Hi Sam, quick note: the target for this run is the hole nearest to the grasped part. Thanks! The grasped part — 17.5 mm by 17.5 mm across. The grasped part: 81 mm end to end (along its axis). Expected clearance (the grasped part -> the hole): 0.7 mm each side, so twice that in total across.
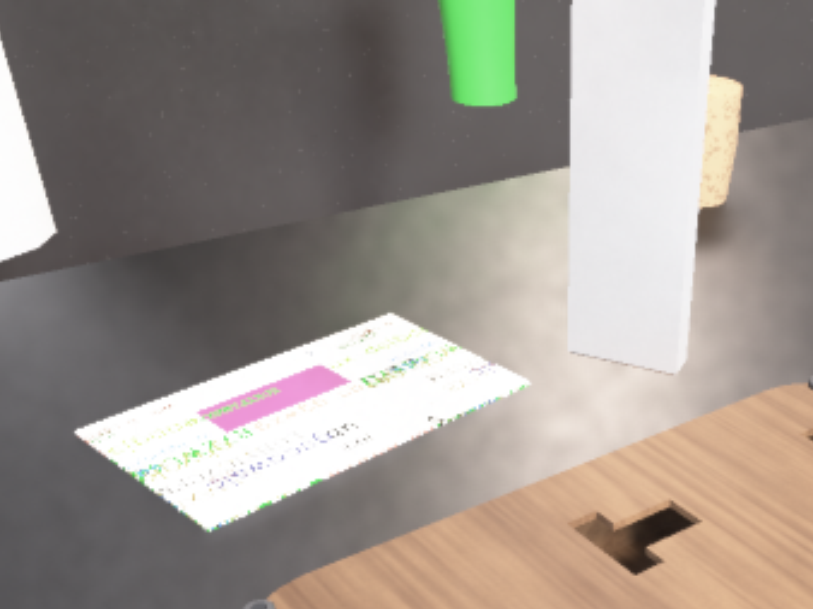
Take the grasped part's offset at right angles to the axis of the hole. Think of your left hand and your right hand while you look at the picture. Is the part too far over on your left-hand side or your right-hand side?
It's too far over on the left-hand side.
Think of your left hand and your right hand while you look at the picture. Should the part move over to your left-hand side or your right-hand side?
It should move over to the right-hand side.
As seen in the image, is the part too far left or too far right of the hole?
Too far left
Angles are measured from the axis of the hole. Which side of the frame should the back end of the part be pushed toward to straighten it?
Left
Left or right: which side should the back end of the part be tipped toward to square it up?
Left
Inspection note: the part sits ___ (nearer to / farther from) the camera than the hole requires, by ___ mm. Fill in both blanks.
Farther from, 4 mm
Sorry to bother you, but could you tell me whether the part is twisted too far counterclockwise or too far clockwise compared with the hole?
Counterclockwise
